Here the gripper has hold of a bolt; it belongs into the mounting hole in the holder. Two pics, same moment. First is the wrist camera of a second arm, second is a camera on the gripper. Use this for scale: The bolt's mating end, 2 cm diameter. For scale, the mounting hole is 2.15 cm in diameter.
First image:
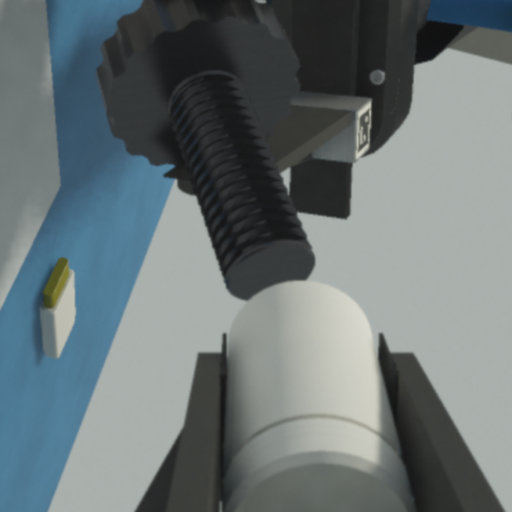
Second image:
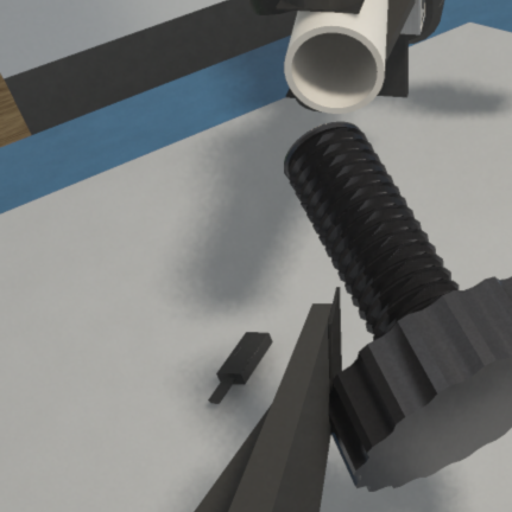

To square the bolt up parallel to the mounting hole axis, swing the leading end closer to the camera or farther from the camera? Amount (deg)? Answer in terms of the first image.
30° closer
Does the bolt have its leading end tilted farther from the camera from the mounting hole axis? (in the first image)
yes
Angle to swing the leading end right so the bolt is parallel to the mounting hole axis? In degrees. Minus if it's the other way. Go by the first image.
-14
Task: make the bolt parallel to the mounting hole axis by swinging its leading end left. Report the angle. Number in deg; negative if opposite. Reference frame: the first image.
+14
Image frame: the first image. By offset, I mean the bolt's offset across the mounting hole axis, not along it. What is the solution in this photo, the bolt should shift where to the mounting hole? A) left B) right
B
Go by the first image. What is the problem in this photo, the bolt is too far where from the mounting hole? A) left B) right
A
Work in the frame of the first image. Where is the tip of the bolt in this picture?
(271, 274)
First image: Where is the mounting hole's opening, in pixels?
(299, 345)
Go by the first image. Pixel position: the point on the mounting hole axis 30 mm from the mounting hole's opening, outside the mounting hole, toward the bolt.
(292, 270)
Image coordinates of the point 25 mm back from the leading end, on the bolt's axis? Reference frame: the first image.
(238, 186)
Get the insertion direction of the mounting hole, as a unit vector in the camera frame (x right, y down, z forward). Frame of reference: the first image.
[0.00, 0.37, -0.93]
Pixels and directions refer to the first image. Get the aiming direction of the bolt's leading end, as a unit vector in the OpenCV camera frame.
[0.28, 0.74, -0.62]
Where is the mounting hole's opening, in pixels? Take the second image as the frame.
(334, 71)
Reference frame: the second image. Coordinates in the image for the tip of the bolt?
(323, 151)
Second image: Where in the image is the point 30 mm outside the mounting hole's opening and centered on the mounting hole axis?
(324, 137)
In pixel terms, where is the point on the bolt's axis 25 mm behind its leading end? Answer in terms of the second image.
(372, 236)
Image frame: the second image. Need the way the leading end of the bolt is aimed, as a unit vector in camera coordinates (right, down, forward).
[-0.47, -0.71, 0.52]
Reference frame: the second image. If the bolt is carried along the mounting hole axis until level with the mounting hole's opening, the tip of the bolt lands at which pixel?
(333, 85)
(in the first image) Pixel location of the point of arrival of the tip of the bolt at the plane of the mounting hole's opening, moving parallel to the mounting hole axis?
(276, 348)
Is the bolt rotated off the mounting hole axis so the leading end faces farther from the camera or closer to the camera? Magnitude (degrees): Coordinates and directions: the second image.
12° closer
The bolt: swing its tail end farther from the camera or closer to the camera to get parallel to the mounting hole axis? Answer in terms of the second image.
closer
